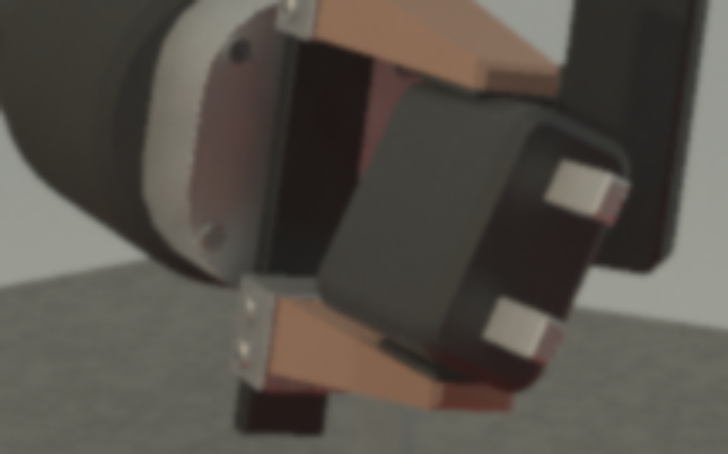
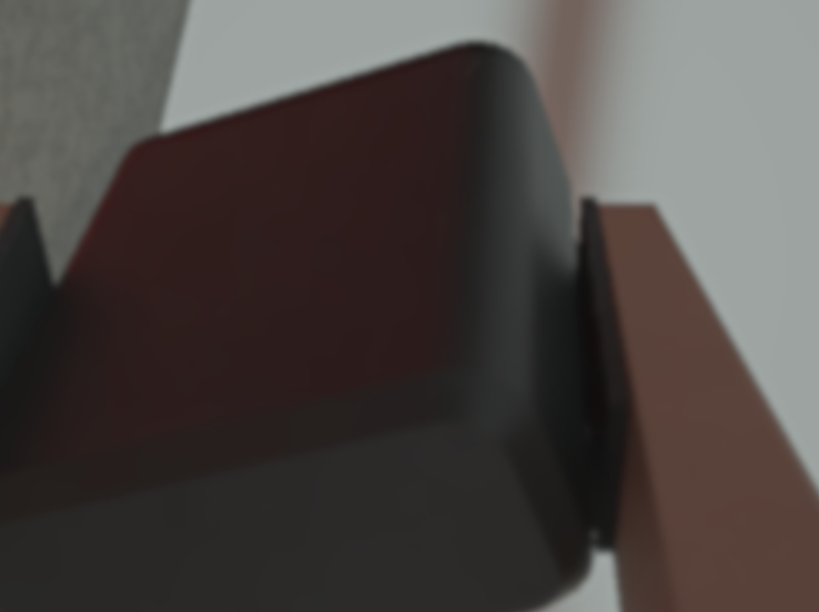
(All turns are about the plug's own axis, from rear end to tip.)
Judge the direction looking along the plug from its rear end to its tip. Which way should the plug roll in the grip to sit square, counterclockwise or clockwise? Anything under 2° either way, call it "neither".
Clockwise
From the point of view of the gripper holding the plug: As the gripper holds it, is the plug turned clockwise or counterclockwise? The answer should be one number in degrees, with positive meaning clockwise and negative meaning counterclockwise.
-19
